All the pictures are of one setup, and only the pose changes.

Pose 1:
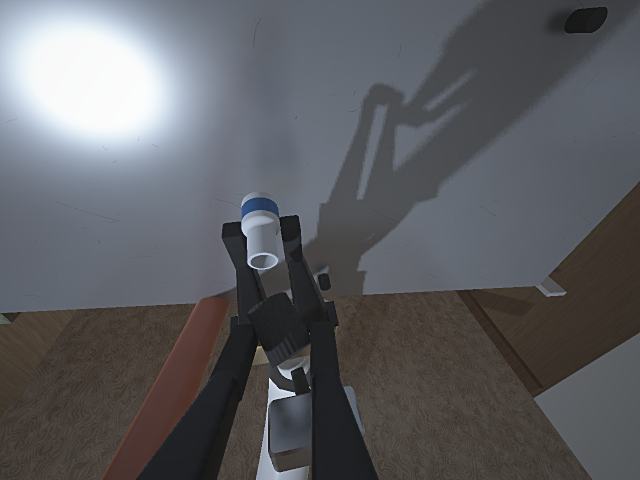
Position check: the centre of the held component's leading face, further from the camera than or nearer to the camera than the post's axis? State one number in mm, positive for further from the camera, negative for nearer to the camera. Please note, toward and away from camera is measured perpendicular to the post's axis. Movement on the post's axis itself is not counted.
10.8
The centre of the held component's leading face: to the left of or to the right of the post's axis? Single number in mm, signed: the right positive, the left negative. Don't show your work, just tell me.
0.7

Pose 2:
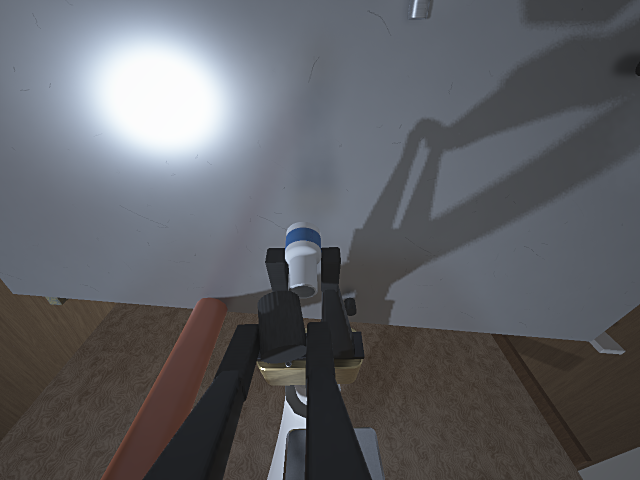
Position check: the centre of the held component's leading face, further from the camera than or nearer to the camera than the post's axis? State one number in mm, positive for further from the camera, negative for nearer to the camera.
5.6
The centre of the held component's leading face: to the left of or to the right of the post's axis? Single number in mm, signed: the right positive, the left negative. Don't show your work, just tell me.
-10.2

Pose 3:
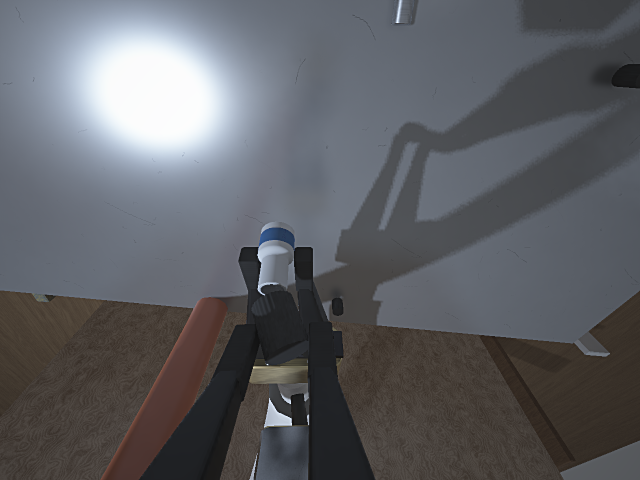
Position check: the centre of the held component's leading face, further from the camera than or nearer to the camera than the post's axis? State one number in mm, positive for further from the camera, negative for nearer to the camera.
2.7
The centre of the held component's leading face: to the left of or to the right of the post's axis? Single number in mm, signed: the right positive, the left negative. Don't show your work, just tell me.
0.6

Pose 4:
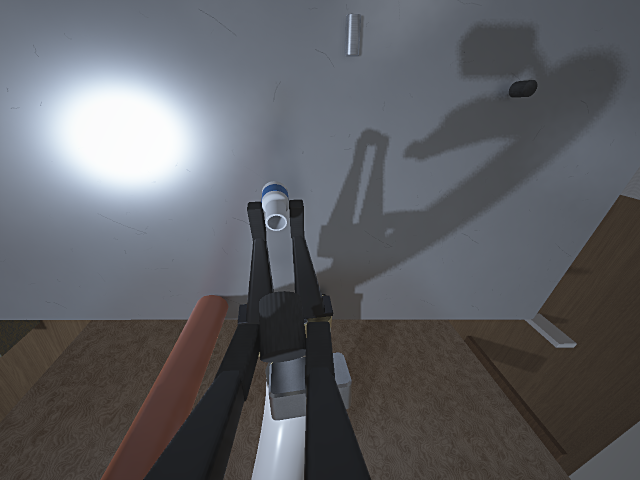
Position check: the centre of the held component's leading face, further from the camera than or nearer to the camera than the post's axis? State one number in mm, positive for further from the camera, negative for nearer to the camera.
0.1
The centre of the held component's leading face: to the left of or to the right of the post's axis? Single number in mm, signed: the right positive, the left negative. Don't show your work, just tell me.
0.0

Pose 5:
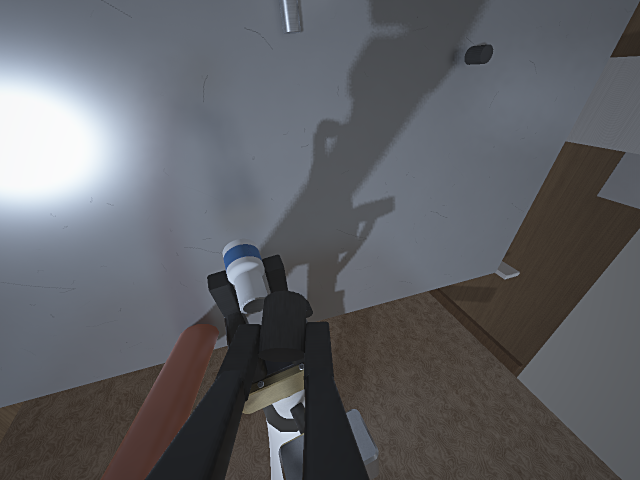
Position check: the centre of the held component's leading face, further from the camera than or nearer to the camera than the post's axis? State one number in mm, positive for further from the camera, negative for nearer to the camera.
-1.2
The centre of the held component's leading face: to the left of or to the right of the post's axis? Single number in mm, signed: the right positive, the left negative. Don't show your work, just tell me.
12.9

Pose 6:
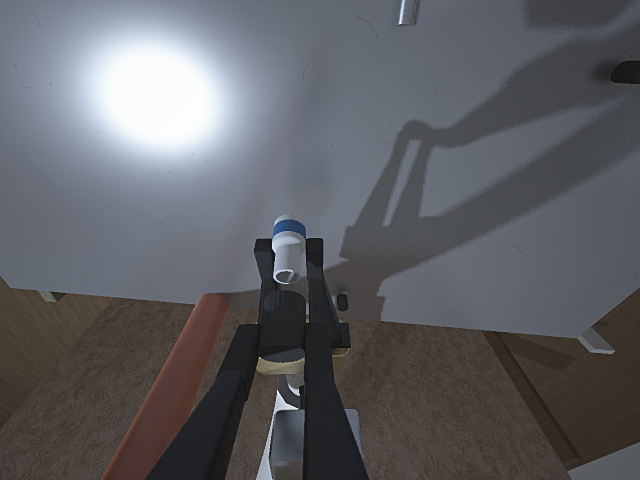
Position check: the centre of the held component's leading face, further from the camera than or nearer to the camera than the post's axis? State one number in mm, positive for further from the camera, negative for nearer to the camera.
0.2
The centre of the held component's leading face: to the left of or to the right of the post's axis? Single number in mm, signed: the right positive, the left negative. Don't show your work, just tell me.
-0.1
